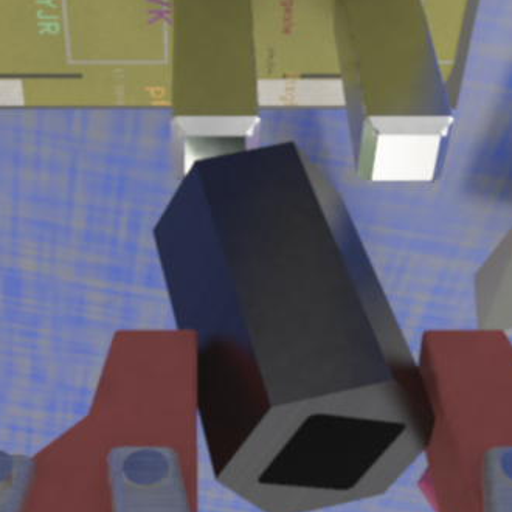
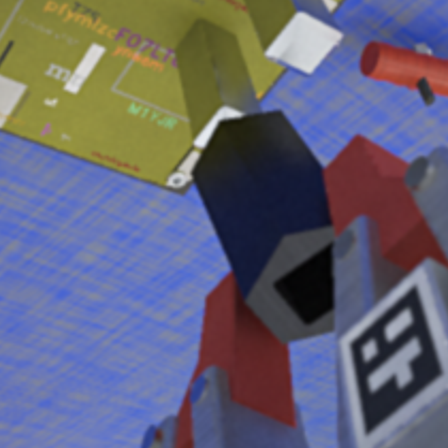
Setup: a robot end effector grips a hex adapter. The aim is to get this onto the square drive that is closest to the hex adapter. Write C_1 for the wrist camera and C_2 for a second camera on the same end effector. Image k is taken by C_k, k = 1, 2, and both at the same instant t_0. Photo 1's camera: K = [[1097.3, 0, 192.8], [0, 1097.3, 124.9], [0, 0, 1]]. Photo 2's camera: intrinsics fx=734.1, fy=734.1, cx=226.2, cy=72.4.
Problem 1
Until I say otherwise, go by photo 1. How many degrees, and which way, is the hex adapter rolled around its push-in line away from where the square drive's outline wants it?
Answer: 26° clockwise.
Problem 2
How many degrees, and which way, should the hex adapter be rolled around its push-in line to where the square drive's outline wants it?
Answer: 26° counterclockwise.
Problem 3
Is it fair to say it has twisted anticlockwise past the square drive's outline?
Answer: No
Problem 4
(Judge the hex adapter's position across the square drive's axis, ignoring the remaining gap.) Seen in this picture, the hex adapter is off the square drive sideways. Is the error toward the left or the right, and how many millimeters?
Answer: Toward the right, 4.1 mm
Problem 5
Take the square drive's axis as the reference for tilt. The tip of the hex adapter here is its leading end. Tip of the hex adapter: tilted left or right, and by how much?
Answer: Left by 12°
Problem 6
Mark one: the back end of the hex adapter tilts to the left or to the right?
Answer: right
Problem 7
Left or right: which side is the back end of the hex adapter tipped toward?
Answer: Right
